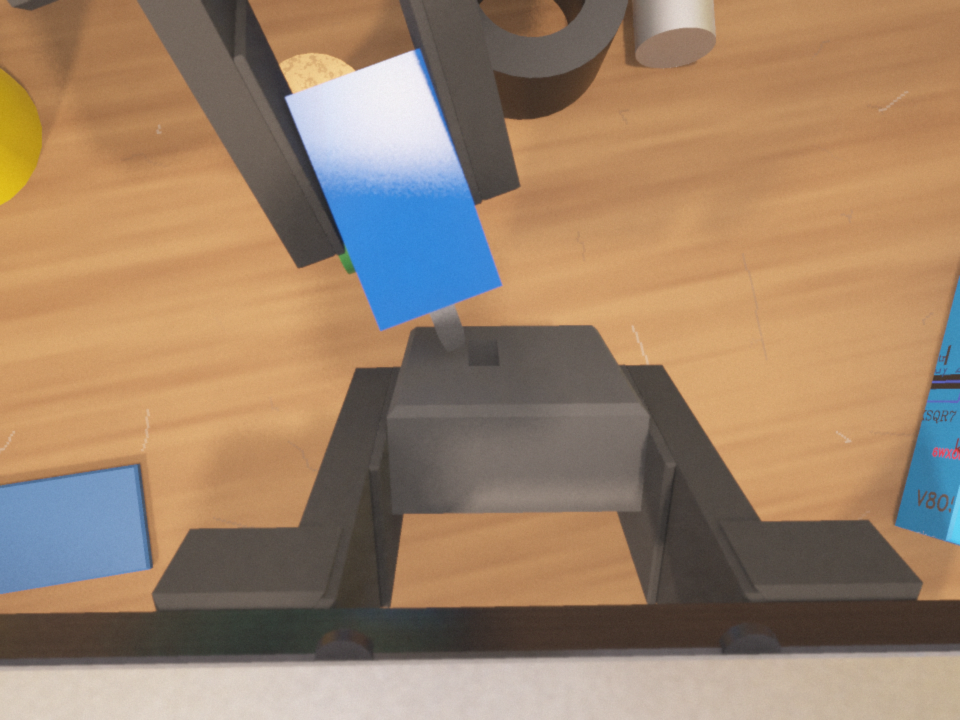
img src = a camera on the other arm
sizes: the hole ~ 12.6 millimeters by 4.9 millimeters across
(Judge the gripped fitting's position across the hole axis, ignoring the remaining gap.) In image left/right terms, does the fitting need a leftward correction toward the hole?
No
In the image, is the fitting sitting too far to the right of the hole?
No
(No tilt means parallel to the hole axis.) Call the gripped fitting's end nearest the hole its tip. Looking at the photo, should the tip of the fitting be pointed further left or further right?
It should be pointed further left.
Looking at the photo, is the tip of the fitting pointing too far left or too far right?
It's pointing too far right.
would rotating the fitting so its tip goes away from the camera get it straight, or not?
yes
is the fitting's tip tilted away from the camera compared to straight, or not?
no
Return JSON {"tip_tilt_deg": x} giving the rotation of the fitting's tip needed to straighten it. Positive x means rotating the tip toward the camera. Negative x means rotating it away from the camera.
{"tip_tilt_deg": -5}
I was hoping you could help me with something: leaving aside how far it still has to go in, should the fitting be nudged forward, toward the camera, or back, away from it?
forward
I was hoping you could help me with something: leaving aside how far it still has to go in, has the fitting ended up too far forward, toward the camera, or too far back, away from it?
back
